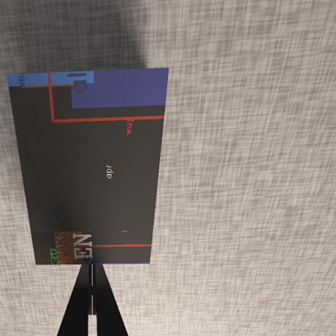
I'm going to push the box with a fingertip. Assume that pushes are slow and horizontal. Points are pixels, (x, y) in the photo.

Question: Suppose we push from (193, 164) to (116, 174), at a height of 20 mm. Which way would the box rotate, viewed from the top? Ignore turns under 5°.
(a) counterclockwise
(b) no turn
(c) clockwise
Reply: b
